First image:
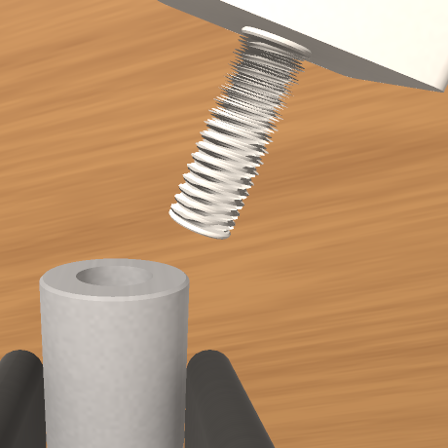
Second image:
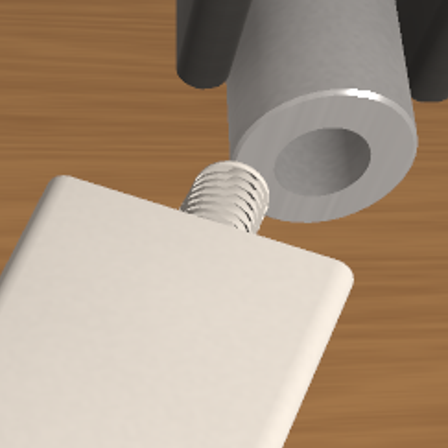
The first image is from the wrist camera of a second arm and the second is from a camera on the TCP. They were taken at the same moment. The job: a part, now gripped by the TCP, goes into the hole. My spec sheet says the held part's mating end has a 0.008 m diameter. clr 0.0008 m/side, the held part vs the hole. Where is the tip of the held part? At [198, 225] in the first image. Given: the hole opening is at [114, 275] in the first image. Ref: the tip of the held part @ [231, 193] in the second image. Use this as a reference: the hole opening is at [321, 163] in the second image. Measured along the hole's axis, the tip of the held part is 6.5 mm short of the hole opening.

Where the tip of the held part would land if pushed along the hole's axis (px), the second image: [229, 146]
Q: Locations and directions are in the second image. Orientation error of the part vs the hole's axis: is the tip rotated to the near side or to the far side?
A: Far side
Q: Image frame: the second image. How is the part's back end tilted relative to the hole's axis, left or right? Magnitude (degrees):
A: Left, 16 degrees
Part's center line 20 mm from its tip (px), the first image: [272, 52]
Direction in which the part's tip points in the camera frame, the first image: [-0.34, 0.86, 0.38]
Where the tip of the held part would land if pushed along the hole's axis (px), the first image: [196, 278]
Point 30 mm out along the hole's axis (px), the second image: [347, 403]
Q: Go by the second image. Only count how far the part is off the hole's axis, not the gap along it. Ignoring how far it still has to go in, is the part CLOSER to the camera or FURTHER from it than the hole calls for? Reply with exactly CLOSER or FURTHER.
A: CLOSER
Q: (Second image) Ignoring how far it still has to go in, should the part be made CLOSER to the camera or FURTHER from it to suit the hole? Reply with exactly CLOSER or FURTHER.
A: FURTHER
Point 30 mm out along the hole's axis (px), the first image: [112, 9]
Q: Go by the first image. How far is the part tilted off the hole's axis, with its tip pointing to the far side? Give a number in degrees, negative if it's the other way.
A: 6
